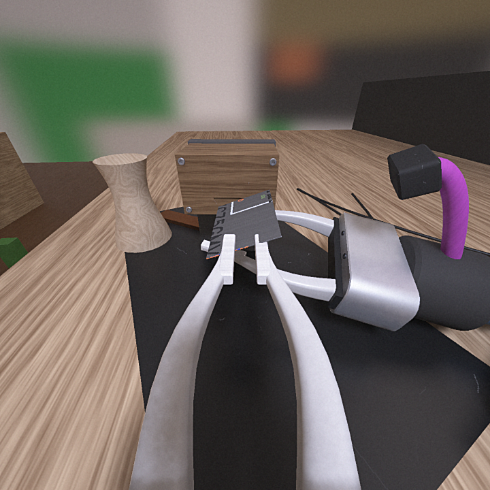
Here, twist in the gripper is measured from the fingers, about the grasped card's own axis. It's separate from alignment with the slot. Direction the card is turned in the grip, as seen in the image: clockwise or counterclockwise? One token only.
counterclockwise

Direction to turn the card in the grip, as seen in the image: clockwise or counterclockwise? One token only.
clockwise

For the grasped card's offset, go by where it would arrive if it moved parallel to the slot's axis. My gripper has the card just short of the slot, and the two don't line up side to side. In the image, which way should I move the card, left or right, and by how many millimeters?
Left, 2.7 mm

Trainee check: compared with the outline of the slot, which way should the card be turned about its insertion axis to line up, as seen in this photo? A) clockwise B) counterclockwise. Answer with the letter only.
A
